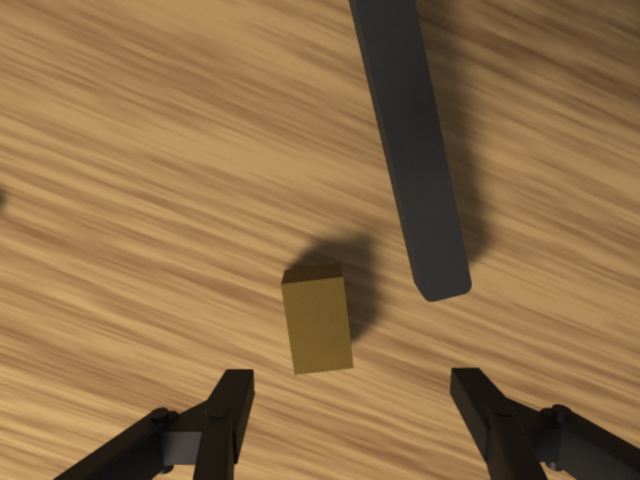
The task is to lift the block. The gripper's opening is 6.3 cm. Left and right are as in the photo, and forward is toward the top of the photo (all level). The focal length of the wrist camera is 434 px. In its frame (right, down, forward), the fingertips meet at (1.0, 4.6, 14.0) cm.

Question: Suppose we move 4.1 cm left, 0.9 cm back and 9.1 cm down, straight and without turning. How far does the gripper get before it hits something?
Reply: About 8.4 cm

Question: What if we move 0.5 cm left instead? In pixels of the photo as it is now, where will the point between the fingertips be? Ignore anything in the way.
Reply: (335, 381)

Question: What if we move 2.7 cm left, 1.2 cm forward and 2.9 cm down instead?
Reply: (277, 312)
